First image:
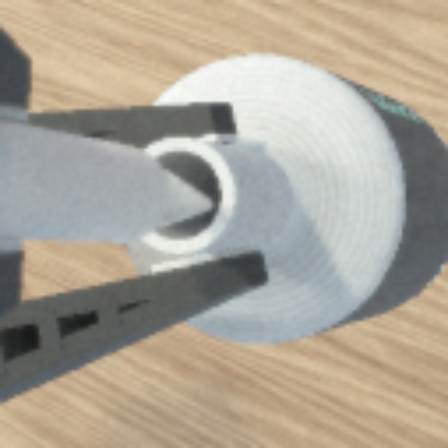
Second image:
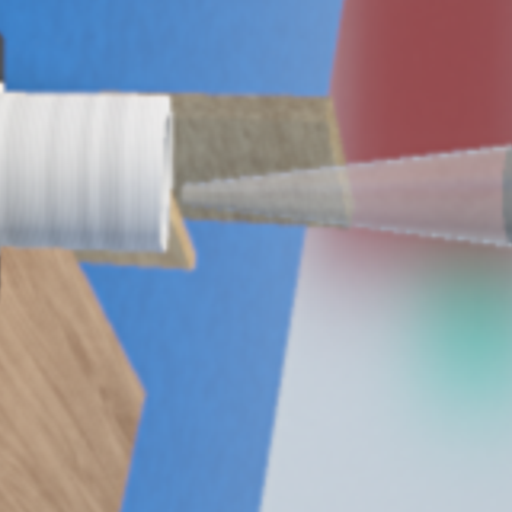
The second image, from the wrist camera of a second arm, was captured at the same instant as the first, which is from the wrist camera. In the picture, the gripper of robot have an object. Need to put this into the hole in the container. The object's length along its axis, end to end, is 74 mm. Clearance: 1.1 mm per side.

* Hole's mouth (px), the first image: (177, 195)
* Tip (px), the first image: (205, 204)
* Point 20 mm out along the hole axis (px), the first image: (125, 192)
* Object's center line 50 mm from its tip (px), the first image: (55, 186)
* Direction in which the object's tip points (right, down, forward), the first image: [0.40, 0.05, 0.92]
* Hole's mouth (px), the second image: (166, 173)
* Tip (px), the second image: (182, 194)
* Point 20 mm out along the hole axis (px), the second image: (388, 179)
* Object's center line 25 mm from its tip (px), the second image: (455, 195)
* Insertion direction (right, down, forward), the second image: [-0.98, -0.02, 0.18]
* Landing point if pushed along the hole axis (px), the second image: (168, 194)
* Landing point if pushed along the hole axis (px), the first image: (208, 204)

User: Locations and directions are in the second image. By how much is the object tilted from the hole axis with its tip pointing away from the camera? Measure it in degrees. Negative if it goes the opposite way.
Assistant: 0

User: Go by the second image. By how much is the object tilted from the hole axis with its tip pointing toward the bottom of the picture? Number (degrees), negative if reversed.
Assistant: 1

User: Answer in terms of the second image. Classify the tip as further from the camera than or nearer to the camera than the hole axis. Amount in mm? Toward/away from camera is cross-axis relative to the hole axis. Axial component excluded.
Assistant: Further, 3.7 mm

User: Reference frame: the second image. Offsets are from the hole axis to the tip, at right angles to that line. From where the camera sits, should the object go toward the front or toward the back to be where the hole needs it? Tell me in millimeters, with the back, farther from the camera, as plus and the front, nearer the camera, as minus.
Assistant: -3.7 mm
